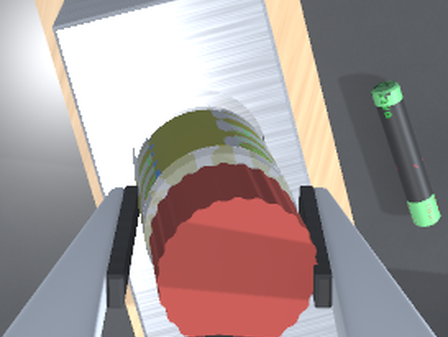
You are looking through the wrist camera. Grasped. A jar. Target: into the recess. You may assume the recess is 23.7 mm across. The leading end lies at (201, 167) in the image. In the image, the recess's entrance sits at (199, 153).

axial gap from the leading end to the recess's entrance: 12.4 mm
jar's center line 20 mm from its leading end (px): (218, 218)
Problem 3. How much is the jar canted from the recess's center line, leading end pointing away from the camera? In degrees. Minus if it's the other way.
2
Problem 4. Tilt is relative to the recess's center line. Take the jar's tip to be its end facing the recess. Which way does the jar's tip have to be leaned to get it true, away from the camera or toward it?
Toward
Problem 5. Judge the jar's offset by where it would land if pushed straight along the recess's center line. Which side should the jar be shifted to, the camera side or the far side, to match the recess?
The far side, 2.7 mm.
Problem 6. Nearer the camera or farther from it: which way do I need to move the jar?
Farther from it.
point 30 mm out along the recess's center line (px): (203, 232)
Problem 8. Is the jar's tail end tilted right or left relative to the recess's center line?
right
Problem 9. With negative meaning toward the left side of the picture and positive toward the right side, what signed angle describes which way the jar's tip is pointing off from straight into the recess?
-6°
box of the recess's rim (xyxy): [132, 90, 265, 215]
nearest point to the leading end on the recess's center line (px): (200, 182)
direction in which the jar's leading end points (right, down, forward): [-0.15, -0.16, 0.98]
